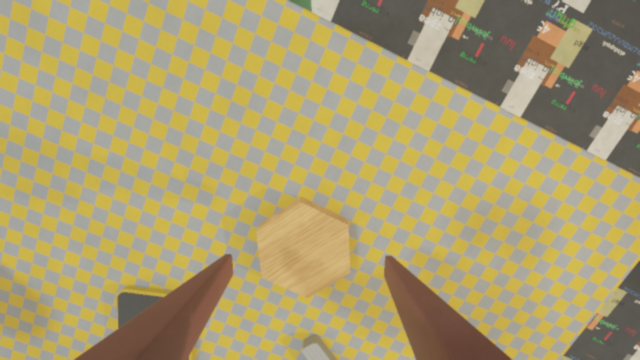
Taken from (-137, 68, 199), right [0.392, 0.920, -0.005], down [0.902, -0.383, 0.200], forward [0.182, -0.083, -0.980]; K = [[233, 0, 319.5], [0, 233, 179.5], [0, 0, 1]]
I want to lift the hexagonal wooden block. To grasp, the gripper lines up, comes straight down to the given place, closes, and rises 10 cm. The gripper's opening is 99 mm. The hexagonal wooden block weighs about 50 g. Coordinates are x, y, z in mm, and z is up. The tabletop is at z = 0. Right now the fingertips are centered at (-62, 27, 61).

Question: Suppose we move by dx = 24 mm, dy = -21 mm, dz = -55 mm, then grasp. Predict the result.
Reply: It's held firmly, and lifts cleanly.

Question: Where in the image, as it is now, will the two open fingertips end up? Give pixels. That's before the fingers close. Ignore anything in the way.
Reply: (246, 260) and (355, 261)

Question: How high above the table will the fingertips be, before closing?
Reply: 6 mm

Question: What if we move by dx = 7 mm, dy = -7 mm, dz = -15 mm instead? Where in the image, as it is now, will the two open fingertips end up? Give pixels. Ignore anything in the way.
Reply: (236, 264) and (373, 265)

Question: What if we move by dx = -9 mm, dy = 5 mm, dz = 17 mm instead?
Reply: (222, 263) and (395, 265)
